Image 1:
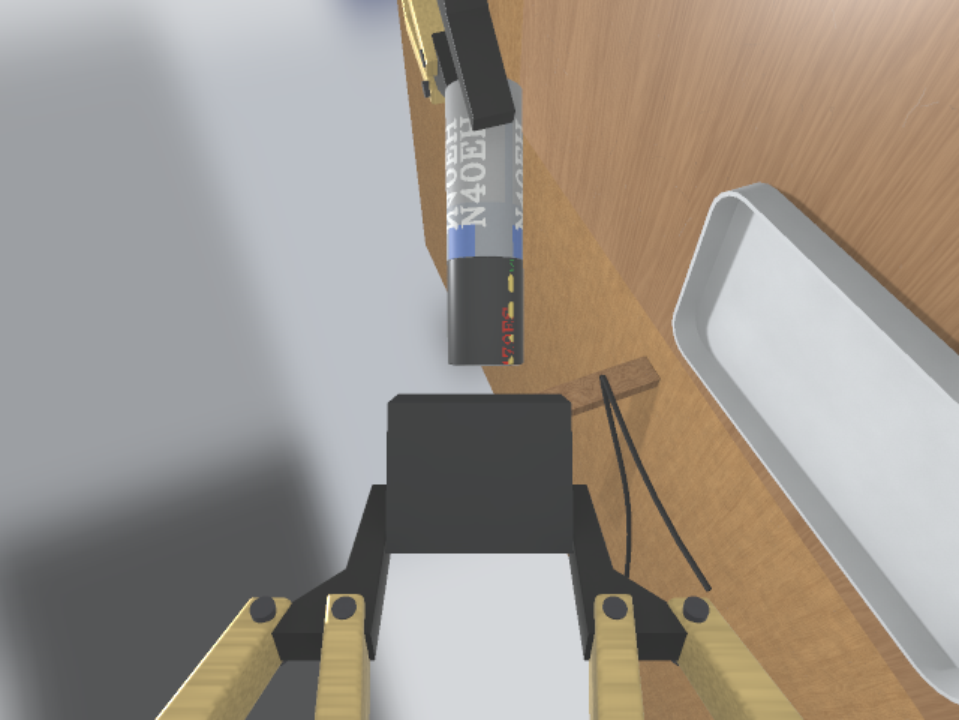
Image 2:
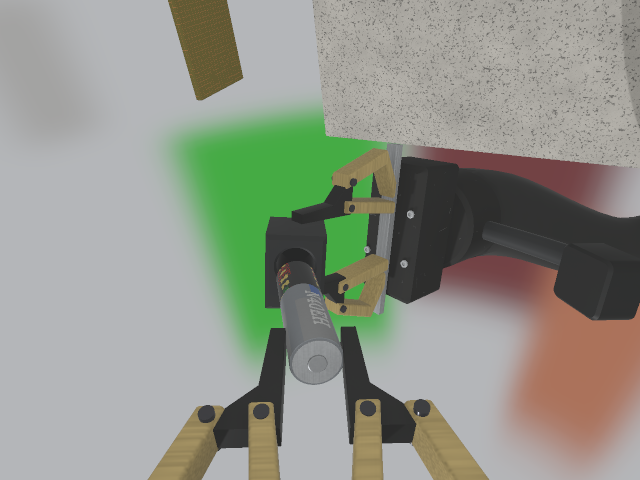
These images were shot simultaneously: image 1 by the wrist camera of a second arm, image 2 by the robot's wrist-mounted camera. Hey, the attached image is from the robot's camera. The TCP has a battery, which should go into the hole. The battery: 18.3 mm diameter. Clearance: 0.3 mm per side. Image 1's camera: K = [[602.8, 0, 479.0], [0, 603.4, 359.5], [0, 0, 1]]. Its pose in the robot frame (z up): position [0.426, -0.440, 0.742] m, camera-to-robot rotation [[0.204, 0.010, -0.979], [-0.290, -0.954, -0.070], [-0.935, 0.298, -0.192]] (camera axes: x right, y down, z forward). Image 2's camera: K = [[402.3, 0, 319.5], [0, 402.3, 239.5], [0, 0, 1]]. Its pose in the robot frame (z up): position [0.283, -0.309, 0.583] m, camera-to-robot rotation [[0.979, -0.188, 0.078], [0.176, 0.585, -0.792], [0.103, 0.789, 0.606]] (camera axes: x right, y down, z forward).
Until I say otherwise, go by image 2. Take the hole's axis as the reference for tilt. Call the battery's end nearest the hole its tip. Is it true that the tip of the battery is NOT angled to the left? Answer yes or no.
no
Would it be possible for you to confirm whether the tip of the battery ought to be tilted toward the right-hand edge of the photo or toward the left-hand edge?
It ought to be tilted toward the right-hand edge.
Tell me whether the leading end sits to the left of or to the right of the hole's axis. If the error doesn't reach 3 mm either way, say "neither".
neither
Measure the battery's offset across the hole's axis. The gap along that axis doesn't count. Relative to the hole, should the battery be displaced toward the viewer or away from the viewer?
Toward the viewer
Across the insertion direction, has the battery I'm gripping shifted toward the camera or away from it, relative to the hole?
It has shifted away from the camera.
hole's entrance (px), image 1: (498, 395)
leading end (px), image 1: (485, 364)
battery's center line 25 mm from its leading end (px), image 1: (485, 260)
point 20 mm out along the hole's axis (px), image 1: (497, 312)
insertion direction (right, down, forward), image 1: [0.00, 1.00, -0.08]
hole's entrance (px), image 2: (295, 266)
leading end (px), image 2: (295, 278)
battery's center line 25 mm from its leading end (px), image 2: (302, 303)
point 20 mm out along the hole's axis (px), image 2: (294, 284)
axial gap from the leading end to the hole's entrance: 0.7 cm
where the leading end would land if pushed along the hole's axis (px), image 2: (295, 272)
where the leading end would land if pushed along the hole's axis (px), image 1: (485, 395)
